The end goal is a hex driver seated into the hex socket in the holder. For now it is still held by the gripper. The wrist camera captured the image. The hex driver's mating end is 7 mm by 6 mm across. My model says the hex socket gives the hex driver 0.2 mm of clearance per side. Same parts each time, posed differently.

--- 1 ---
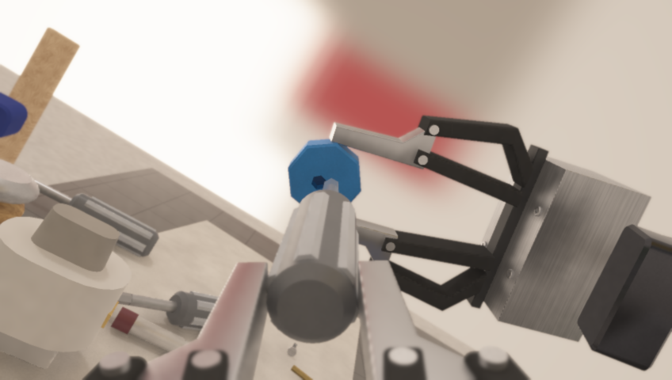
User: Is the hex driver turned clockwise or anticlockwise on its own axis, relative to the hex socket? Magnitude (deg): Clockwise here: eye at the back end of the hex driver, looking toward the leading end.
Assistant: anticlockwise, 18°

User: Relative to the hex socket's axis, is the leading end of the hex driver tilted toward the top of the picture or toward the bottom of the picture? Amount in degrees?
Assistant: up, 1°

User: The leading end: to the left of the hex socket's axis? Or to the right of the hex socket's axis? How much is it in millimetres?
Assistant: right, 6.4 mm

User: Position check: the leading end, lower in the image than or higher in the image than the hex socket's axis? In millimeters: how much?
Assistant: higher, 2.8 mm
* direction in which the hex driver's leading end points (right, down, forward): [0.04, -0.27, 0.96]

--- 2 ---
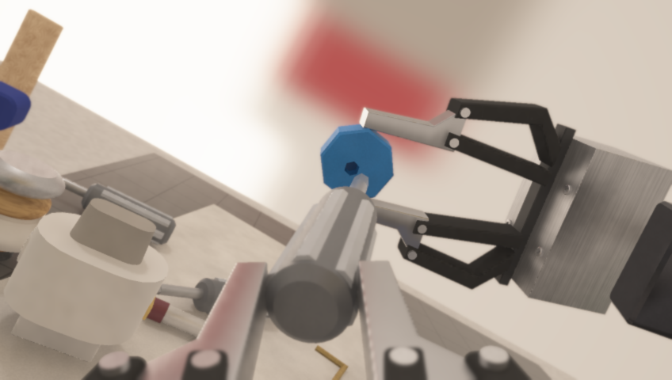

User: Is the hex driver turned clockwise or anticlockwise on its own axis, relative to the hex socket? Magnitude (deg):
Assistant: anticlockwise, 17°

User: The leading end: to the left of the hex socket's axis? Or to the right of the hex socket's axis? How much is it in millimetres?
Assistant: right, 3.3 mm
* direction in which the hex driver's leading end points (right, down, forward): [0.17, -0.30, 0.94]
